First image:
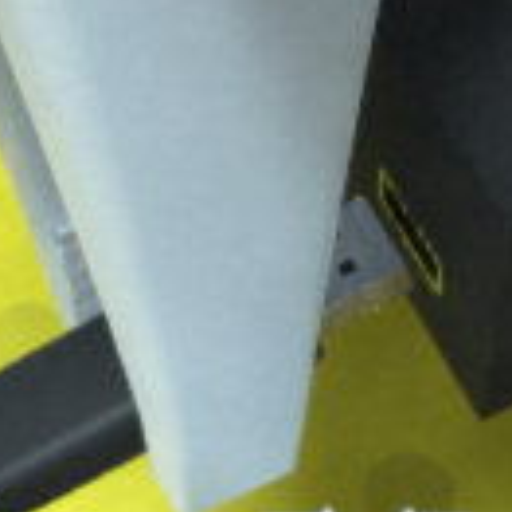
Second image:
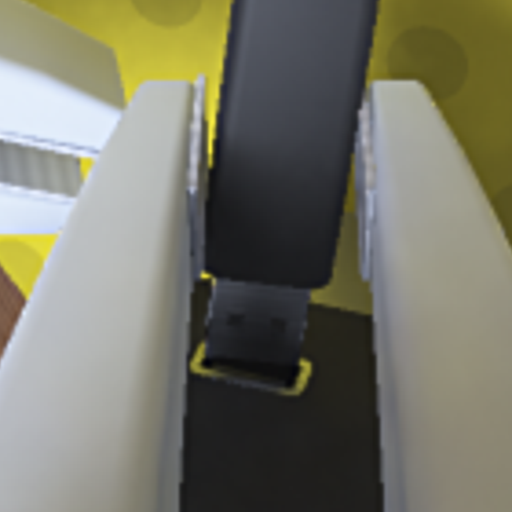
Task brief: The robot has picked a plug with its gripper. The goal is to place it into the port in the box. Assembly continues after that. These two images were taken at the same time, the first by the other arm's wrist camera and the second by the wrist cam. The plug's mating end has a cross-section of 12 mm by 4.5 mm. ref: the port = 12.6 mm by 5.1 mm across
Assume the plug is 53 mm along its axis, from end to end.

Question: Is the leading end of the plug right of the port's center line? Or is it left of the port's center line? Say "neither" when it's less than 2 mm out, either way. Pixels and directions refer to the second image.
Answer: neither
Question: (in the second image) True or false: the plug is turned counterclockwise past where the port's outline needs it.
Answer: True
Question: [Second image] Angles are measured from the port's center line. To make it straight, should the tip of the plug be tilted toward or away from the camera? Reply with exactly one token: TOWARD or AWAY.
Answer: AWAY
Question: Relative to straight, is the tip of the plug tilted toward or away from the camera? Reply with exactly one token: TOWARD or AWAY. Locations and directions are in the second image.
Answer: TOWARD
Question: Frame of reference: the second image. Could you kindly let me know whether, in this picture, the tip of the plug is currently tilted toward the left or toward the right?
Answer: The tip is tilted toward the left.
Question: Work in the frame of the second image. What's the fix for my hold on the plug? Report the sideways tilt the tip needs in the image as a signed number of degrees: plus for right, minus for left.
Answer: 4°
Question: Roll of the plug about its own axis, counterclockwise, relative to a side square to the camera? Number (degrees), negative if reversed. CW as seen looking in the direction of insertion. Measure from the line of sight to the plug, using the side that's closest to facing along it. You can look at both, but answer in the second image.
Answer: 4
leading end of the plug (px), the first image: [390, 240]
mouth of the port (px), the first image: [409, 230]
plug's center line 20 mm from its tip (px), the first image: [227, 325]
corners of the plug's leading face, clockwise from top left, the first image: [364, 193], [407, 263], [417, 289], [375, 219]
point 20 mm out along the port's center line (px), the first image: [244, 307]
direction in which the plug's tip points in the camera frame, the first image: [0.89, -0.46, -0.02]
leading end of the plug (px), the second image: [251, 352]
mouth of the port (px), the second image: [251, 367]
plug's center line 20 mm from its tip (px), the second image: [272, 211]
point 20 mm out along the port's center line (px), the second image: [259, 239]
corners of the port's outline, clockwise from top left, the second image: [210, 343], [304, 366], [293, 390], [197, 367]
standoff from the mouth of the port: 2.4 mm
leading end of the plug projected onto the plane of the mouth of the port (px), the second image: [250, 367]
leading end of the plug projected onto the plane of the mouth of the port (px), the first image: [410, 231]
